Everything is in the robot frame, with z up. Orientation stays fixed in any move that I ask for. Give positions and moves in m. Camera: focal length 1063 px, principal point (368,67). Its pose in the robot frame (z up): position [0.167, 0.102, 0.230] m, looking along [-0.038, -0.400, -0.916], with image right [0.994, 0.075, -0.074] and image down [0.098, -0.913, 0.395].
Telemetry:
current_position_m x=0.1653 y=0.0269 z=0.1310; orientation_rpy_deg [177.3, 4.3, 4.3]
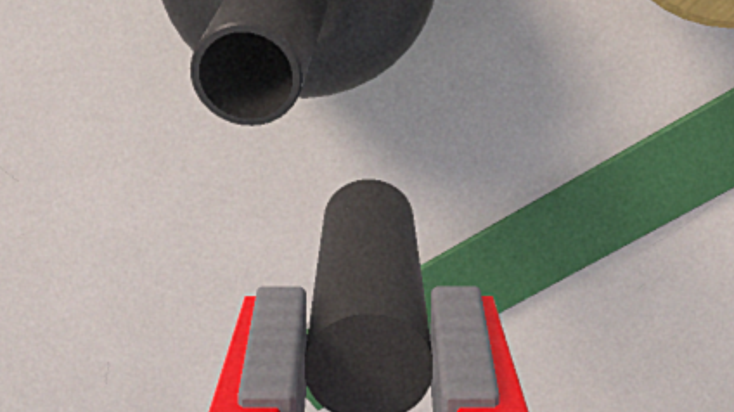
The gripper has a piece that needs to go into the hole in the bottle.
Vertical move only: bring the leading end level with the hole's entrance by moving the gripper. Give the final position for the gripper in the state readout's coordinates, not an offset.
x=0.1653 y=0.0269 z=0.1145
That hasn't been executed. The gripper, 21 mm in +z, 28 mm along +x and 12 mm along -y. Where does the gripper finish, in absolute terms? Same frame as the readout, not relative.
x=0.1933 y=0.0149 z=0.1520
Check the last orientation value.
[177.3, 4.3, 4.3]
